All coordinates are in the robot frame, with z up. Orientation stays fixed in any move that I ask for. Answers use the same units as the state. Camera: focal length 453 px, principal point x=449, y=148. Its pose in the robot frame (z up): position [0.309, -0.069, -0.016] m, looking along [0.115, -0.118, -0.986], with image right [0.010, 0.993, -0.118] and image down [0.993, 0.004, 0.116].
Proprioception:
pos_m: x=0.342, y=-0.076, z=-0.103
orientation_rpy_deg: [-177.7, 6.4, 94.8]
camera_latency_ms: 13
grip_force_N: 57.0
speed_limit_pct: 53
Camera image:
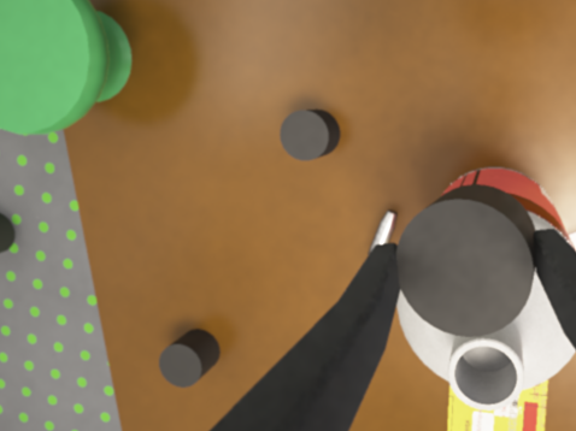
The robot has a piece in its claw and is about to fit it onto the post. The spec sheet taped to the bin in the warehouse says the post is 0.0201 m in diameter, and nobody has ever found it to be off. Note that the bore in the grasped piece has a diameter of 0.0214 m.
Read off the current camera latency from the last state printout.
13 ms
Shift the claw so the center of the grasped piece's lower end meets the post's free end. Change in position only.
x=0.040, y=0.001, z=-0.012
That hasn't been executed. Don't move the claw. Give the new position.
x=0.342, y=-0.076, z=-0.103
